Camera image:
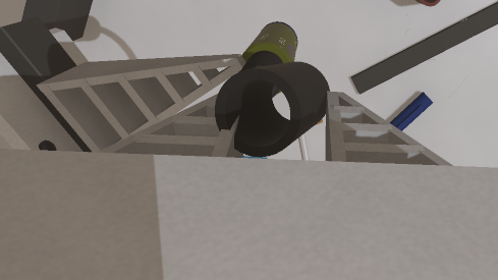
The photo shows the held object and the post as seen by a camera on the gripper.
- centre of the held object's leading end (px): (297, 95)
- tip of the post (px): (259, 83)
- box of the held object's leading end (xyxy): [264, 61, 330, 129]
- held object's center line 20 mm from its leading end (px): (276, 105)
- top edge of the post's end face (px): (258, 65)
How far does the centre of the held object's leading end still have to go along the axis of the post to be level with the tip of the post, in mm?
Hard to tell when looking along the axis: roughly 6 to 23 mm. A side view would settle it.
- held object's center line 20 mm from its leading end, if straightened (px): (295, 115)
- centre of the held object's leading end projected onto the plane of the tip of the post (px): (298, 80)
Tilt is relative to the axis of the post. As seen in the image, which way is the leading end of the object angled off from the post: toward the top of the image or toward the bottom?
bottom
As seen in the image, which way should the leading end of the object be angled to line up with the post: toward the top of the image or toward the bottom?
top
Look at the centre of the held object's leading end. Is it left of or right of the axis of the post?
right
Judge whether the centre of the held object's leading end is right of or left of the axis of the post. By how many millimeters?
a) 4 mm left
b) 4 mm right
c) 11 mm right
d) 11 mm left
c
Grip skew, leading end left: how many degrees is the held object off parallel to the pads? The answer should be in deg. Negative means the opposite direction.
-12
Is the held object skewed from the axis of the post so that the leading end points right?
yes
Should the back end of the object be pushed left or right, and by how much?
Right, 11°
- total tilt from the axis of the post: 13°
